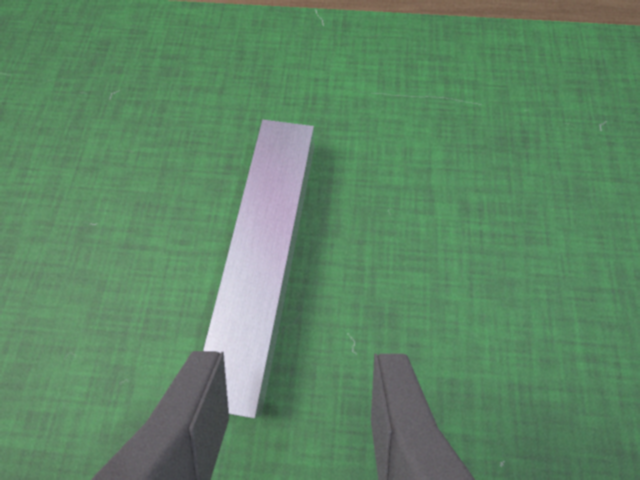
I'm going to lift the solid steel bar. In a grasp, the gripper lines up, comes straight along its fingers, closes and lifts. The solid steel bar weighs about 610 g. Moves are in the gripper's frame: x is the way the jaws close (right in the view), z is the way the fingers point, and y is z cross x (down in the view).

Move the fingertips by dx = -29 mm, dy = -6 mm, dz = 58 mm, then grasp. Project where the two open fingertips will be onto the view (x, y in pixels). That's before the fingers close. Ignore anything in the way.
(188, 281) and (289, 282)

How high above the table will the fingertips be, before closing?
36 mm

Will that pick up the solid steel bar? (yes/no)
no

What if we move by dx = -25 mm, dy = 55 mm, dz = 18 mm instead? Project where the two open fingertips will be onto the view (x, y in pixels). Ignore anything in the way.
(182, 474) and (294, 476)

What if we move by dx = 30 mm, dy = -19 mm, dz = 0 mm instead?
(333, 329) and (487, 331)

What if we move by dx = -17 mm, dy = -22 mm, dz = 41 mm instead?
(202, 261) and (316, 262)
